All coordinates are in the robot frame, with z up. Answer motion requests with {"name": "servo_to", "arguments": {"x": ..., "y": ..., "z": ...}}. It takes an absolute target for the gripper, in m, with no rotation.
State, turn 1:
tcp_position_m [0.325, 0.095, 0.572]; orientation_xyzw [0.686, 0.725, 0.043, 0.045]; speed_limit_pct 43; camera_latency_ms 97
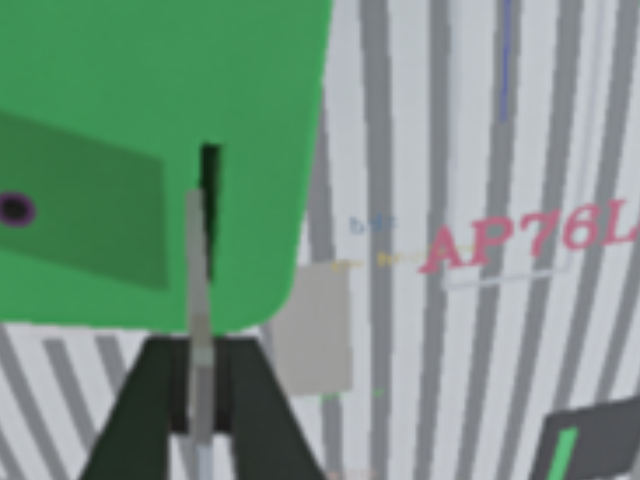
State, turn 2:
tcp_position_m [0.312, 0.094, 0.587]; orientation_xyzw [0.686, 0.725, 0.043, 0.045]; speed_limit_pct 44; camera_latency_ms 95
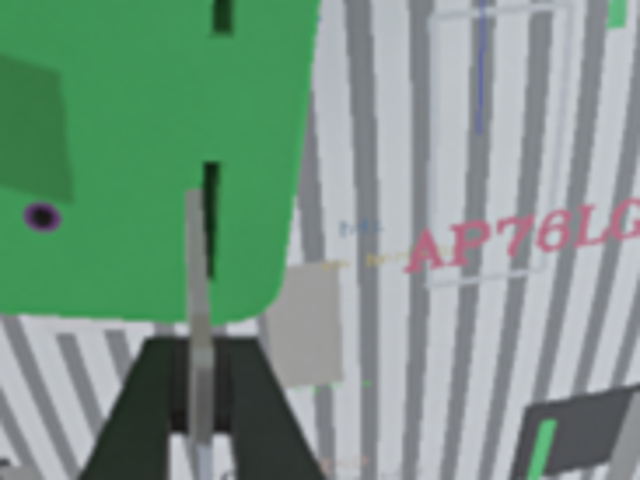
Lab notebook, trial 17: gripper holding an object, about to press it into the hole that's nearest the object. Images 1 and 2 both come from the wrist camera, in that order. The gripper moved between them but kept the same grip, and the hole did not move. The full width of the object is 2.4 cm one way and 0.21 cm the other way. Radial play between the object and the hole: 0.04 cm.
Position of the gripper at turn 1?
[0.325, 0.095, 0.572]

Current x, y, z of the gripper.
[0.312, 0.094, 0.587]

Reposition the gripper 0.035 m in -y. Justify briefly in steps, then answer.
Now at [0.312, 0.094, 0.587]
Move by [0.000, -0.035, 0.000]
x: 0.312 + 0.000 = 0.312
y: 0.094 - 0.035 = 0.059
z: 0.587 + 0.000 = 0.587
Answer: {"name": "servo_to", "arguments": {"x": 0.312, "y": 0.059, "z": 0.587}}
